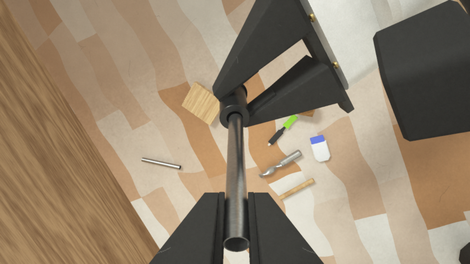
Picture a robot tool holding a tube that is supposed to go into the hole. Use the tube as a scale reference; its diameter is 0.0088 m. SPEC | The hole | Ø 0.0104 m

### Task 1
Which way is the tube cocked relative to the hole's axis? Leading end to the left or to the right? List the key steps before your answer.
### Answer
Leading end at (235, 119)
50 mm back along its center line: (236, 176)
If it were straight, that would be at (241, 182)
The difference has a component of 5.1 px to the left
At about 2.27 px/mm, that's 5.1 / 2.27 = 2.2 mm
Its back end leans asin(2.2 / 50) = 3° that way, so its leading end points to the right
So: Right

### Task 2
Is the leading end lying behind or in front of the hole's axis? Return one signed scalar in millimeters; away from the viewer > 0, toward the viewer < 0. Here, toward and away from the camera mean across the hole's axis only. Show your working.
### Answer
Leading end at (235, 119), hole at (234, 118)
Gap along the axis ≈ 2.4 mm
Pushed straight in, it lands at (235, 117)
Its miss has a component of 0.4 px toward the viewer
Scale that way ≈ 1.33 px/mm
Offset = 0.4 / 1.33 = 0.3 mm
So: -0.3

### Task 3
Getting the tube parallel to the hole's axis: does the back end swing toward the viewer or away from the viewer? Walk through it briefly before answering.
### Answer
Leading end at (235, 119)
50 mm back along its center line: (236, 176)
If it were straight, that would be at (241, 182)
The difference has a component of 5.8 px toward the viewer
At about 1.53 px/mm, that's 5.8 / 1.53 = 3.8 mm
Its back end leans asin(3.8 / 50) = 4° that way, so its leading end points away from the viewer
So: Away

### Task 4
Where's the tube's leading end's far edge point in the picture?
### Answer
(236, 125)

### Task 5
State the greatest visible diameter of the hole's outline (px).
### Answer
17 px

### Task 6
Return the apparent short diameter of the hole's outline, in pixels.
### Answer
14 px

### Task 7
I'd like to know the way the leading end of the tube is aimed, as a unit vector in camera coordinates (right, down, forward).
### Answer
[0.00, -0.54, 0.84]

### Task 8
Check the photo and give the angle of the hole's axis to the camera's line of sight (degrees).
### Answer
33°

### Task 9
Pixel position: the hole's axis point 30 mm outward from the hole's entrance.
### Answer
(237, 149)
